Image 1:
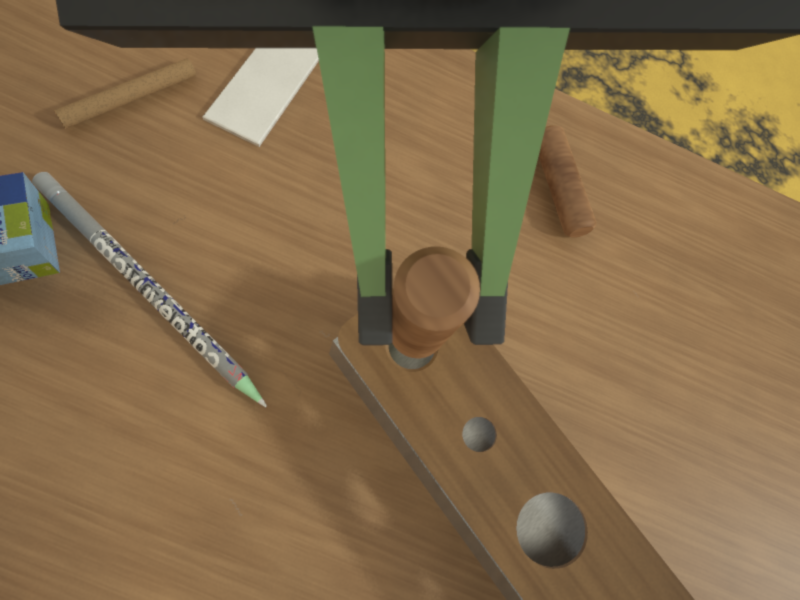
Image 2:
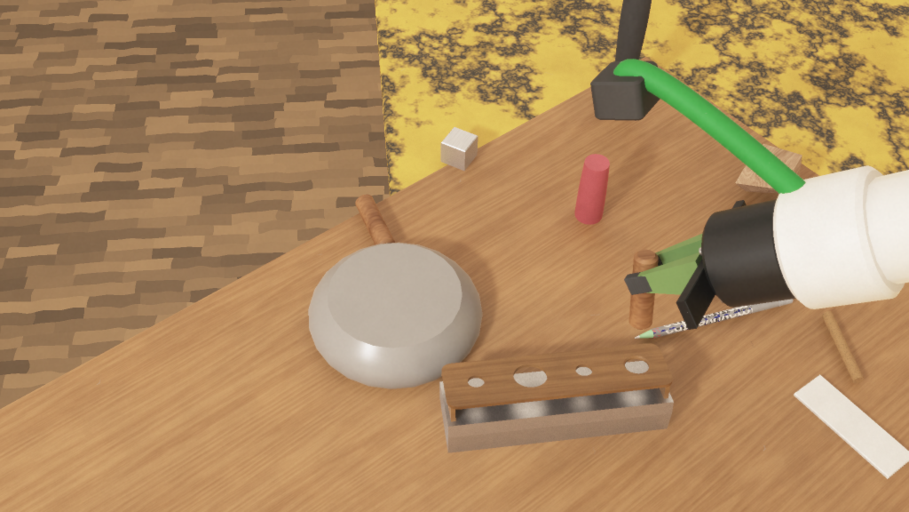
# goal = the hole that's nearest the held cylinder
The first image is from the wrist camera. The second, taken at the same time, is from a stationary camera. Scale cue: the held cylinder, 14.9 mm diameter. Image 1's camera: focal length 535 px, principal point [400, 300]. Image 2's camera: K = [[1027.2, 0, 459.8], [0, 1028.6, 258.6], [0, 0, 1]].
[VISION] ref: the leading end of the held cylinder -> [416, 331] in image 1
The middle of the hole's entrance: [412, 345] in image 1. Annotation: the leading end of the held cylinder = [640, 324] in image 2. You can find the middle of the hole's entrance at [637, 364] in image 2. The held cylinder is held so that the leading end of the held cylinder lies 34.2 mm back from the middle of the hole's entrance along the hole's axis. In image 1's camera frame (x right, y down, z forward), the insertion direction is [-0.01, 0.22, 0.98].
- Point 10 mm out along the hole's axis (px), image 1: [413, 340]
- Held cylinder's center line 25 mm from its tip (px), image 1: [424, 315]
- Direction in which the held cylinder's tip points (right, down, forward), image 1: [-0.03, 0.20, 0.98]
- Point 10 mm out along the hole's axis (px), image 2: [638, 353]
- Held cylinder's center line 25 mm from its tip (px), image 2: [642, 293]
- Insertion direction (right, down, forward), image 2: [0.01, 0.81, 0.59]
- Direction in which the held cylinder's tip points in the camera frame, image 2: [0.04, 0.81, 0.59]
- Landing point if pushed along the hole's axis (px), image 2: [635, 364]
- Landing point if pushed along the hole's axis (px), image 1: [412, 348]
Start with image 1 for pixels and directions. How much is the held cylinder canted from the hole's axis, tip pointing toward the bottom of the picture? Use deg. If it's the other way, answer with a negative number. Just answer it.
-1.2
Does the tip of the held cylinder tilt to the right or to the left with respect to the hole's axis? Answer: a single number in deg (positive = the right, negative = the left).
-1.1
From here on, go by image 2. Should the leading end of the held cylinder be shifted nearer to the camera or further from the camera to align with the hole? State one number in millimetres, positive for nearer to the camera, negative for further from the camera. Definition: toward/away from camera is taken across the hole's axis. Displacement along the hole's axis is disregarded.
0
